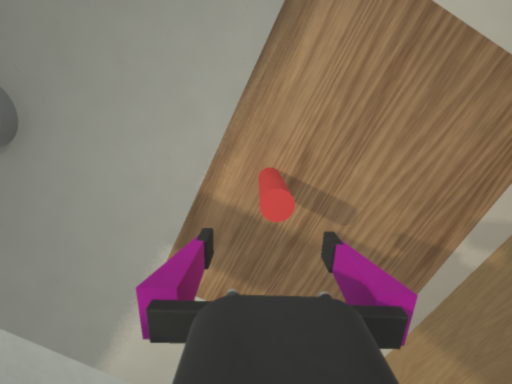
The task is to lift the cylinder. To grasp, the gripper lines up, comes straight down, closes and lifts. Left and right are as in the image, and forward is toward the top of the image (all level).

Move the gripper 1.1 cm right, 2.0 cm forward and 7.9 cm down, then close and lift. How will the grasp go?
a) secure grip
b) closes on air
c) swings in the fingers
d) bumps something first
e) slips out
a

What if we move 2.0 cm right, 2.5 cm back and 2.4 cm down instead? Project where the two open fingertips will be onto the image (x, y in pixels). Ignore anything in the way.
(244, 254) and (334, 257)

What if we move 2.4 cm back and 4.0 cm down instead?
(223, 243) and (306, 245)

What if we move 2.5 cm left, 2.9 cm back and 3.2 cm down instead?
(193, 253) and (280, 256)

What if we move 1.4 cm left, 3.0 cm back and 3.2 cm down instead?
(206, 254) and (292, 256)
